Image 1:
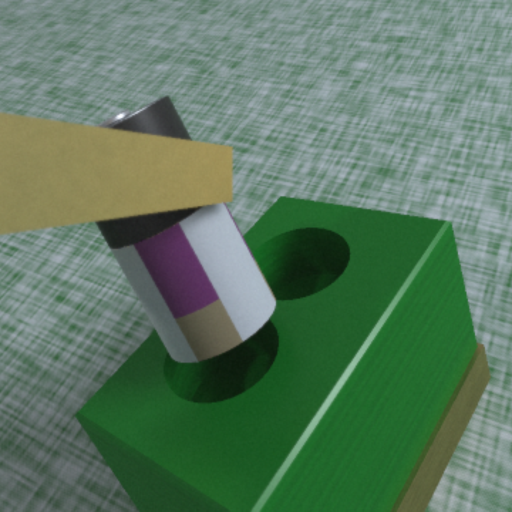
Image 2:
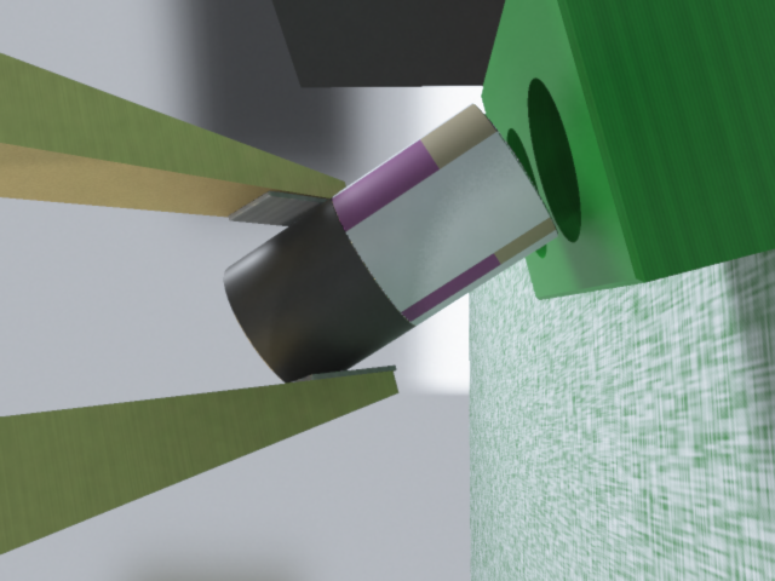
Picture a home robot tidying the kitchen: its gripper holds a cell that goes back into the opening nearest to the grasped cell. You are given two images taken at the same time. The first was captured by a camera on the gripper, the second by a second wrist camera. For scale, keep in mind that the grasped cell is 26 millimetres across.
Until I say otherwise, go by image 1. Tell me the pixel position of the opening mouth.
[220, 352]
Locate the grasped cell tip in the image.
[223, 326]
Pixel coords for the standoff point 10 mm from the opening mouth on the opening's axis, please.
[204, 319]
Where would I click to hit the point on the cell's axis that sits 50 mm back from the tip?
[112, 123]
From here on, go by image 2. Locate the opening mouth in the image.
[552, 161]
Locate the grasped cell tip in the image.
[516, 169]
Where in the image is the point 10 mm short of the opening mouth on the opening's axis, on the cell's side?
[492, 178]
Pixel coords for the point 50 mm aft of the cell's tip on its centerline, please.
[269, 330]
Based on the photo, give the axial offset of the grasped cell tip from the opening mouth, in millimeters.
5.4 mm
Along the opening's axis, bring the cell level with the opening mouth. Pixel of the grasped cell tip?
[548, 160]
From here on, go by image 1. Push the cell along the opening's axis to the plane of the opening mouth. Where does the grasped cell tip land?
[231, 343]
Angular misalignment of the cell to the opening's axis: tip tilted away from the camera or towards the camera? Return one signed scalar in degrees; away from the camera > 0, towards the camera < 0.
-19
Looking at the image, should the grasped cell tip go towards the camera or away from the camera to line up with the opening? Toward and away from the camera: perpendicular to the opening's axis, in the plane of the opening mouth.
Towards
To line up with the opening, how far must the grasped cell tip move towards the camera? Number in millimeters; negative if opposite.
0.9
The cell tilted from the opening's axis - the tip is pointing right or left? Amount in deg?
Right, 3°
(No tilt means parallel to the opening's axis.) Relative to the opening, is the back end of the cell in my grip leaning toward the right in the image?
No
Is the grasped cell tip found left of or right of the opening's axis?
Right
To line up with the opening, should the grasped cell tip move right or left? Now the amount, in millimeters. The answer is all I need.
Left, 3.0 mm
